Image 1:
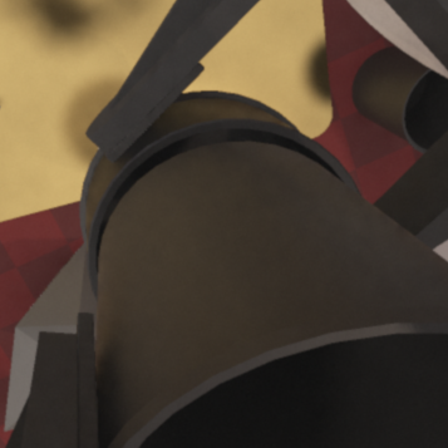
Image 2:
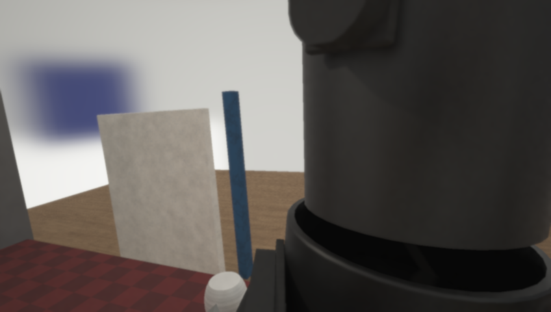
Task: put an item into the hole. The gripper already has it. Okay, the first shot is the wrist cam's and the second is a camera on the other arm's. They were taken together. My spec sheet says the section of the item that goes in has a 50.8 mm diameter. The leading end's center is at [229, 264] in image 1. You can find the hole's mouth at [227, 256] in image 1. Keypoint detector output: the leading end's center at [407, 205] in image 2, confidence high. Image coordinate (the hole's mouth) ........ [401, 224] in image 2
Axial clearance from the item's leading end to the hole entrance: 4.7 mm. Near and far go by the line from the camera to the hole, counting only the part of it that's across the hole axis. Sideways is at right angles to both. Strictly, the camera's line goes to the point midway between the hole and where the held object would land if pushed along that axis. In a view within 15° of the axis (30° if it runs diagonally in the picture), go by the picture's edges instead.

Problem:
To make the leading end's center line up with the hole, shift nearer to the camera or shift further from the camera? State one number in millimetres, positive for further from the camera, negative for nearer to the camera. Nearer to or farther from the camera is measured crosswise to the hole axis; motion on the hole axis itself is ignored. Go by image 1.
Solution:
+0.9

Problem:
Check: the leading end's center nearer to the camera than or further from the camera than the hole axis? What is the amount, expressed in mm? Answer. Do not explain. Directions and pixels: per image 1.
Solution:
Nearer, 0.9 mm

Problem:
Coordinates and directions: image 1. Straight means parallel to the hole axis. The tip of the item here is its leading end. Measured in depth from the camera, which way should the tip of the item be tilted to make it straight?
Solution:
Away from the camera

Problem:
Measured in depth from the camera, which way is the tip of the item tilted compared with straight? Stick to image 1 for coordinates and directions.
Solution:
Toward the camera

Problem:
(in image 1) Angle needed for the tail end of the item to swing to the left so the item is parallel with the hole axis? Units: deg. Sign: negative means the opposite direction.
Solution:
-3

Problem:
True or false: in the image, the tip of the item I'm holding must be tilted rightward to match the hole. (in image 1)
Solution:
False

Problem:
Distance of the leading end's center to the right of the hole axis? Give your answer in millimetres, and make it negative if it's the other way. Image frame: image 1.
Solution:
-0.5

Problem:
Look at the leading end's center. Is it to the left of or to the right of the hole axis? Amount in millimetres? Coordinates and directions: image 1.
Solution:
Left, 0.5 mm
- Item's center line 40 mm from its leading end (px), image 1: [307, 431]
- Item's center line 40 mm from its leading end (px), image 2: [418, 37]
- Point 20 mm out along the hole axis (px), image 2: [413, 144]
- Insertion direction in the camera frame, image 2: [-0.07, 0.98, 0.17]
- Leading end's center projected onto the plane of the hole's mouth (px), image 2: [405, 224]
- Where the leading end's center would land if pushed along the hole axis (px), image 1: [223, 254]

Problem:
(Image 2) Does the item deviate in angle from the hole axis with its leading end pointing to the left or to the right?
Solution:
Right

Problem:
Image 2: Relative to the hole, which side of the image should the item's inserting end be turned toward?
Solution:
Left
